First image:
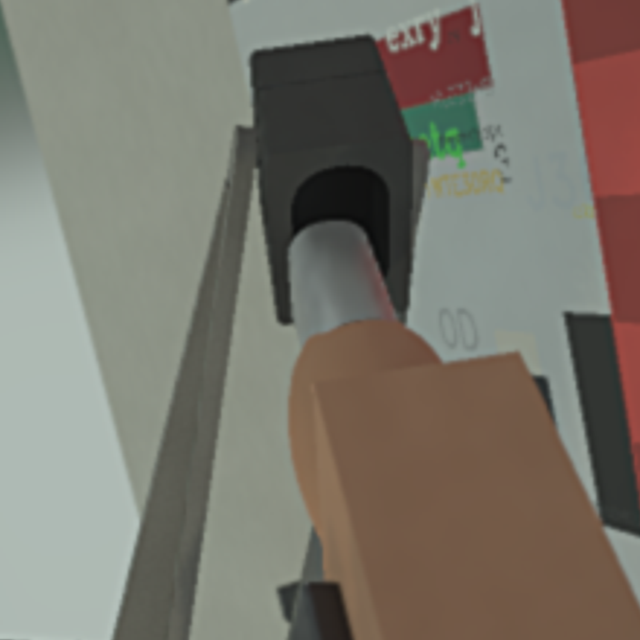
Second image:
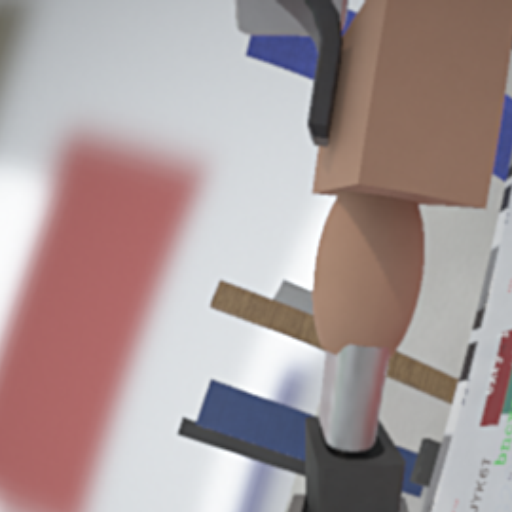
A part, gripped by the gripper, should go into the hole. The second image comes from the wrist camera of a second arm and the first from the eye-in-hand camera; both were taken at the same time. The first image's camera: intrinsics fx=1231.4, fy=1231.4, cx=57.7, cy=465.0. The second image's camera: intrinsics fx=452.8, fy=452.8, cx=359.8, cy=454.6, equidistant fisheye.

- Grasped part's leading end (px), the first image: (328, 277)
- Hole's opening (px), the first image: (341, 237)
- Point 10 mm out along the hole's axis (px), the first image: (350, 277)
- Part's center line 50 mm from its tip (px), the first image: (417, 560)
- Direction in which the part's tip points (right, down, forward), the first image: [-0.02, -0.69, 0.73]
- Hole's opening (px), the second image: (351, 438)
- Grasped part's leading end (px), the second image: (345, 430)
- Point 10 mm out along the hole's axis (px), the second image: (353, 396)
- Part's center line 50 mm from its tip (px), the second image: (380, 185)
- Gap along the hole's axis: 3.6 mm
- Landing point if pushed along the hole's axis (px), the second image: (344, 445)
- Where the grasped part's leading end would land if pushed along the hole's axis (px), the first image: (325, 262)

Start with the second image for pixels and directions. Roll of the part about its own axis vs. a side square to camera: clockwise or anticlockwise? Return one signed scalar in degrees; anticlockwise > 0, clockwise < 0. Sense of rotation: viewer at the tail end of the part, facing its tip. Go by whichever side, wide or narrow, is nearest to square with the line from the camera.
+15

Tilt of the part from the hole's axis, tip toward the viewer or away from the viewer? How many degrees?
Away, 2°

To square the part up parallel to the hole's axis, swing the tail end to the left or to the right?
Left

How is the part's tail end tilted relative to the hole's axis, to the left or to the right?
Right

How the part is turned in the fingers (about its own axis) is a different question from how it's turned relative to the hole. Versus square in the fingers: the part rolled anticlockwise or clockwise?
Anticlockwise

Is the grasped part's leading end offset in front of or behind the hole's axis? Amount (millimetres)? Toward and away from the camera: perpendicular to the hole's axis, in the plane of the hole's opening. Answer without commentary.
In front, 4.0 mm

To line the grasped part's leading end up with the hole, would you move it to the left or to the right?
Right
